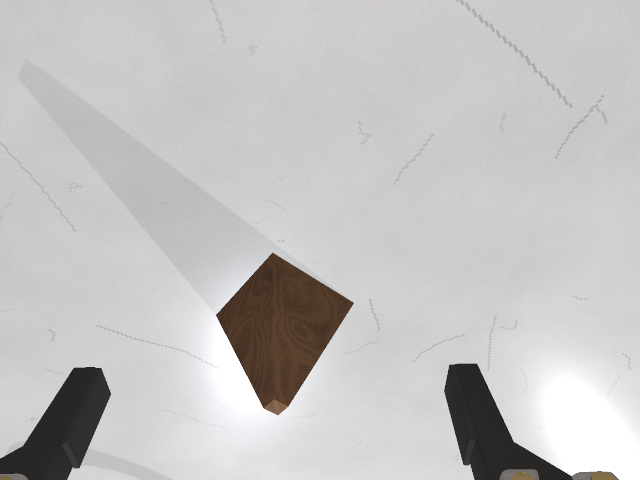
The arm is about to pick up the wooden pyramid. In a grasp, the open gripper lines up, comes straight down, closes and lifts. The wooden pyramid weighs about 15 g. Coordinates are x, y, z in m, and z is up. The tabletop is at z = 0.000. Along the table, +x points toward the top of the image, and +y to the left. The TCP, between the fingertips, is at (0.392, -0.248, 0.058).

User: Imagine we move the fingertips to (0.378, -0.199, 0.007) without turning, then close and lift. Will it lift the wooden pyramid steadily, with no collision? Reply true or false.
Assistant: false

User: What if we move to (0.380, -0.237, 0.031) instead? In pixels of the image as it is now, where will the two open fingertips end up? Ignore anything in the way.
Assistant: (112, 336) and (385, 333)

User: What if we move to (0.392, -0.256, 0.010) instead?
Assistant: (182, 265) and (439, 262)

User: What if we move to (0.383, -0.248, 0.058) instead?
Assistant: (114, 403) and (440, 400)
